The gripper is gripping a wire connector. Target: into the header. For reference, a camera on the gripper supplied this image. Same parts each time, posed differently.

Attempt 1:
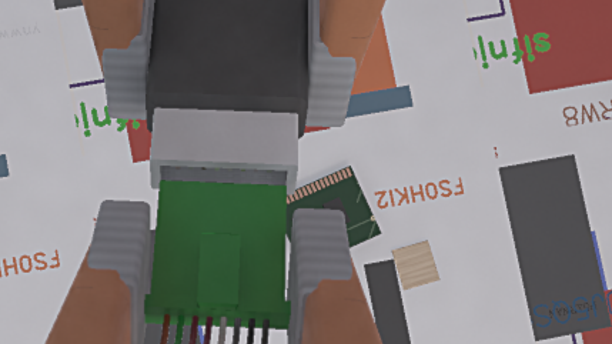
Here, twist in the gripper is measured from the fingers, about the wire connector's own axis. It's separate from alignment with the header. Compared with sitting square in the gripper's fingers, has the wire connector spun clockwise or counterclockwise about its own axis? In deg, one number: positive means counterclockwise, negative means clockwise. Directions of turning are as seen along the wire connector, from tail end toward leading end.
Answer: 0
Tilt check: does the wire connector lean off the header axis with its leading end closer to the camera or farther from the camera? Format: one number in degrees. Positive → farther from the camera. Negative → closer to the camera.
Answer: 0
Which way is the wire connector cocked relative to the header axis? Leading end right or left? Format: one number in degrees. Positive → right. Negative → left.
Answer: 0
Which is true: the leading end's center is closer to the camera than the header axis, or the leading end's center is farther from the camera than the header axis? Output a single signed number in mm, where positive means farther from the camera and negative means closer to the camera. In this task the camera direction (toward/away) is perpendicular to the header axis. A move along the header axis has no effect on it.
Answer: 0.0
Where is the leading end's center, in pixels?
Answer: (222, 190)
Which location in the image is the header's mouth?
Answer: (223, 177)
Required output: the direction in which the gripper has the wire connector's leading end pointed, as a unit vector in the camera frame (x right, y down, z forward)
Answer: [0.06, -0.85, 0.52]

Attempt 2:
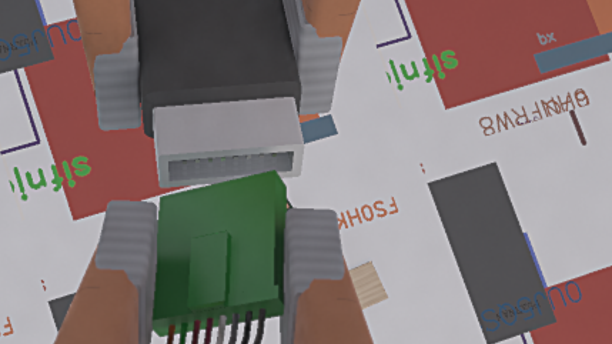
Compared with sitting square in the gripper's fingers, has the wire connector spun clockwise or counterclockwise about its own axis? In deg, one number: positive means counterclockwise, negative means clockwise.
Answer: +26
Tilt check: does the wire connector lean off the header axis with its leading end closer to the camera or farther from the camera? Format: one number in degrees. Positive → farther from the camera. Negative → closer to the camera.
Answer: -3
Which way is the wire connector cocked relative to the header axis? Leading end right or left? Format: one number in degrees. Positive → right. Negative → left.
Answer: +9
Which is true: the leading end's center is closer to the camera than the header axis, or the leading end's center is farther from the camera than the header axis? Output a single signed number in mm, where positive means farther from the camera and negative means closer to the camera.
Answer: -0.3
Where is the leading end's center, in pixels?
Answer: (222, 190)
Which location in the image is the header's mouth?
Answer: (230, 166)
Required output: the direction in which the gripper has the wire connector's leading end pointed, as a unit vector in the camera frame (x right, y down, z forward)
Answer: [0.06, -0.85, 0.52]

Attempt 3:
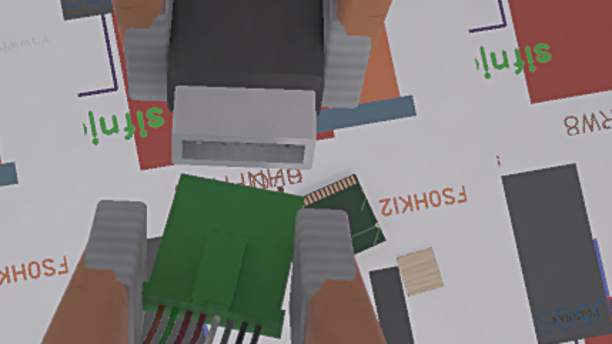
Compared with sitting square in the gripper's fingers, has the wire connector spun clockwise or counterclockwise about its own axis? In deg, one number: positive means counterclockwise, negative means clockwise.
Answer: 0
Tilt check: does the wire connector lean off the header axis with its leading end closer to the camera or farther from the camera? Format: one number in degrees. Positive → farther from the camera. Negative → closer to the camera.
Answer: 0
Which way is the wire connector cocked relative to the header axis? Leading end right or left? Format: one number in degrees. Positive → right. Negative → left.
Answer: +10
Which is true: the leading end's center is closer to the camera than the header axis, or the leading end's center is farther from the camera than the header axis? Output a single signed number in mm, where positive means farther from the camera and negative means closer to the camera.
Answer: -1.8
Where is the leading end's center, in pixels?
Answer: (242, 192)
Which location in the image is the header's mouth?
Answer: (242, 152)
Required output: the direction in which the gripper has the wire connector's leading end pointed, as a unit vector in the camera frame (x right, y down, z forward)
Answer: [0.24, -0.82, 0.51]
